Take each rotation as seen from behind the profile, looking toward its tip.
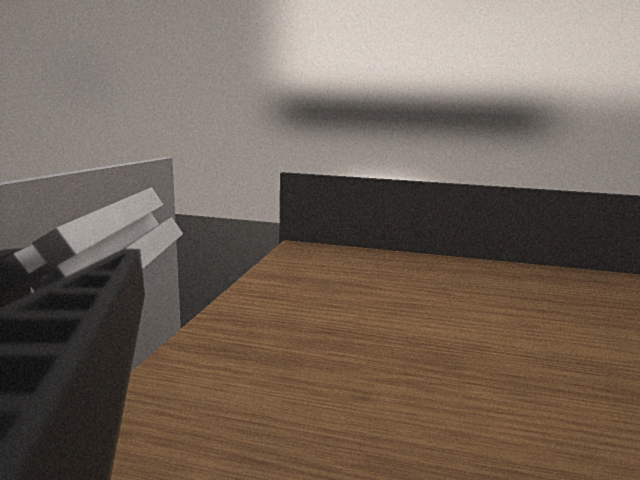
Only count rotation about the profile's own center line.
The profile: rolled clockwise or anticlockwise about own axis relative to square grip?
Anticlockwise
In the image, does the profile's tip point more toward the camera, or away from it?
Away
